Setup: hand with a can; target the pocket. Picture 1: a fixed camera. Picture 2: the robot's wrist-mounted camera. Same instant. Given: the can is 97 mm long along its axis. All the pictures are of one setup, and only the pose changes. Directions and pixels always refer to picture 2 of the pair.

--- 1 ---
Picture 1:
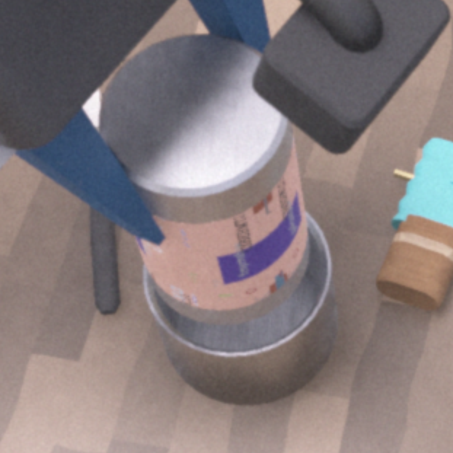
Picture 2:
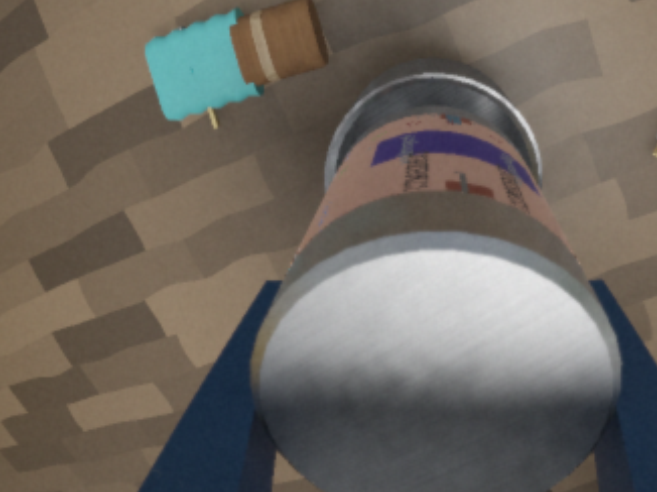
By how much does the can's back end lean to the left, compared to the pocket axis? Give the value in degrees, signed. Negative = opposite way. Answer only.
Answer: 0.0
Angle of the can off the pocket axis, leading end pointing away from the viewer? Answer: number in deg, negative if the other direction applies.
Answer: 0.0

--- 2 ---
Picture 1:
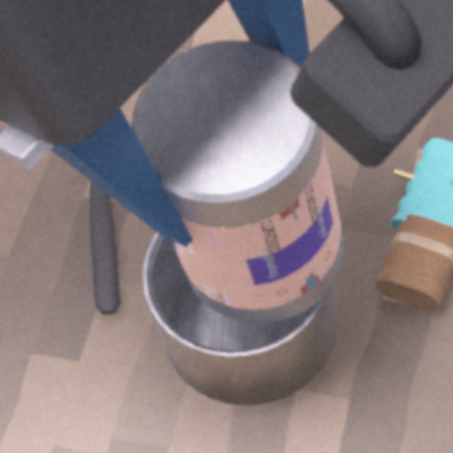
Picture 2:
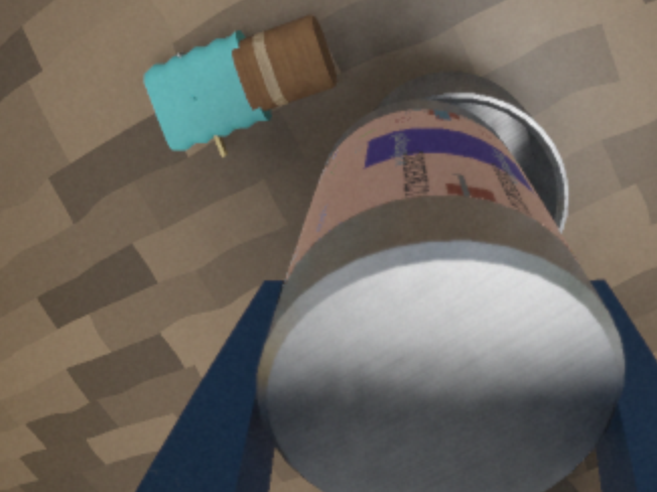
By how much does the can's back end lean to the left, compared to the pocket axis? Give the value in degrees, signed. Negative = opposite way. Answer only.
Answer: -2.2
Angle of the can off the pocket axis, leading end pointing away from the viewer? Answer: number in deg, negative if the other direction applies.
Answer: -1.5

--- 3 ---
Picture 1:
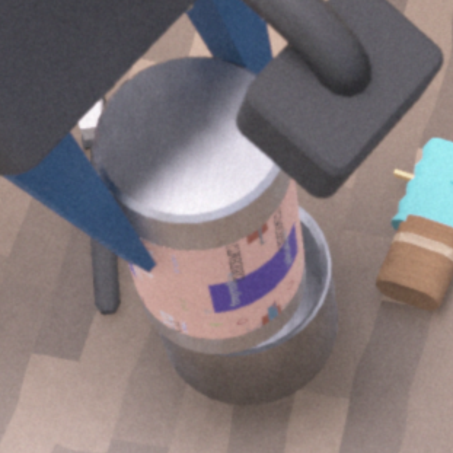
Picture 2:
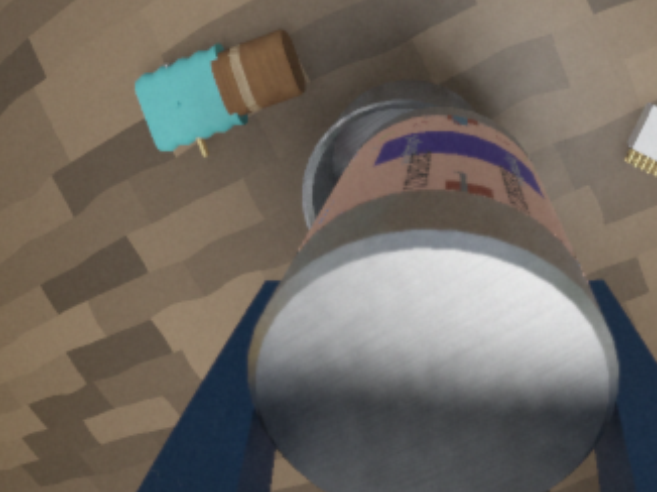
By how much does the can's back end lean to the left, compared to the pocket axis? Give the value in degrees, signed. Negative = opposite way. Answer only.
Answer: 1.2
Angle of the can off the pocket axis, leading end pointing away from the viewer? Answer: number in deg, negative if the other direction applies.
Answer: 0.1

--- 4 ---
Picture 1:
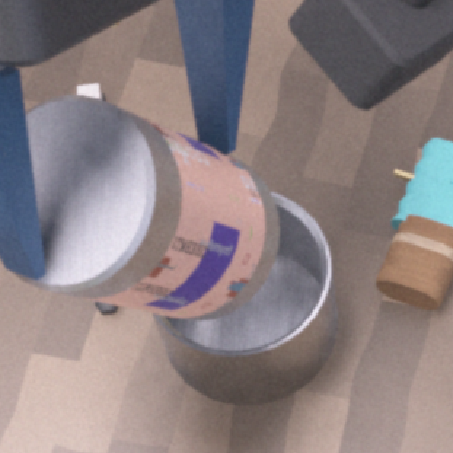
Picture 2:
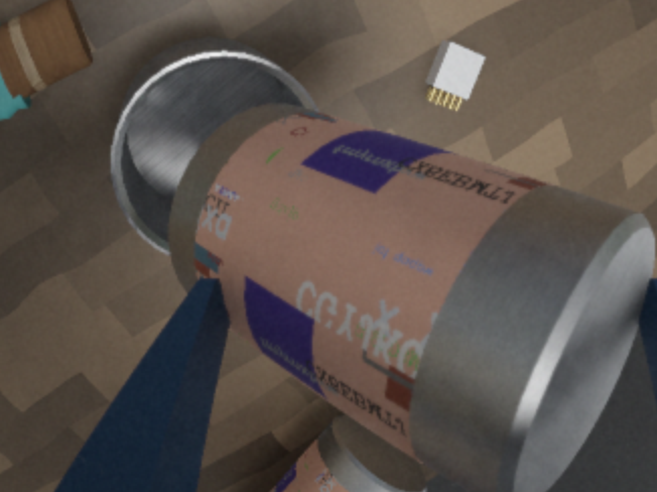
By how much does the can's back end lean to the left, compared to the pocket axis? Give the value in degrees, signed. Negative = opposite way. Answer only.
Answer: -24.4
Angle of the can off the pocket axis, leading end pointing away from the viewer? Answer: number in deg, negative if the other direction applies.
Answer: -10.8

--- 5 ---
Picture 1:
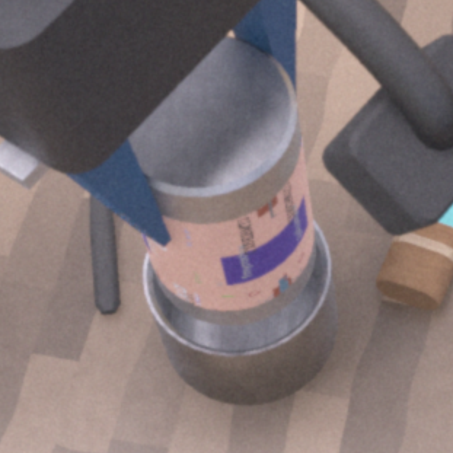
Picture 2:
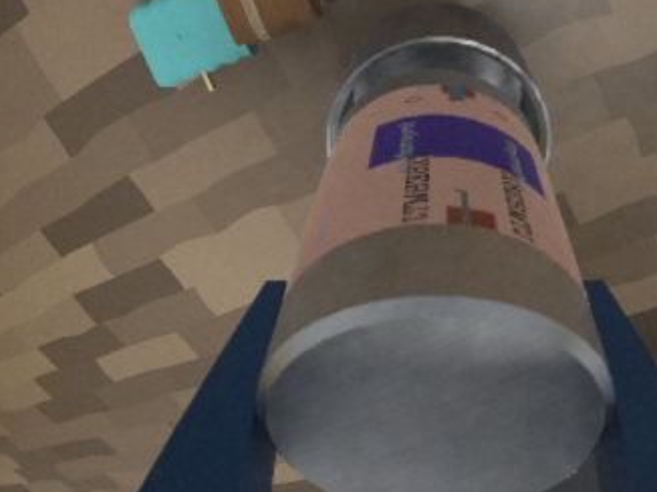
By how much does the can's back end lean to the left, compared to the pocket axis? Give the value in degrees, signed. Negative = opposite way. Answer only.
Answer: 0.3
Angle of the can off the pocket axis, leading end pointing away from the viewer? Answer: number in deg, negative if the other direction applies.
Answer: 0.0

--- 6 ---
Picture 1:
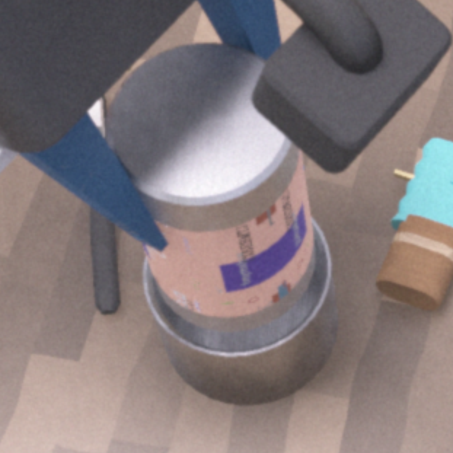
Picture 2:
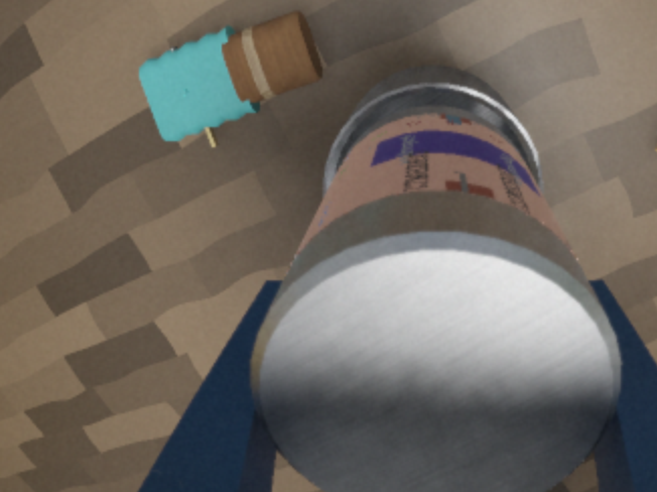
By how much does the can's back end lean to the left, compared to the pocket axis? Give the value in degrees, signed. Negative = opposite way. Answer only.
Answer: 0.0
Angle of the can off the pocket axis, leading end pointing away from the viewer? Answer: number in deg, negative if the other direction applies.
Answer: 0.0
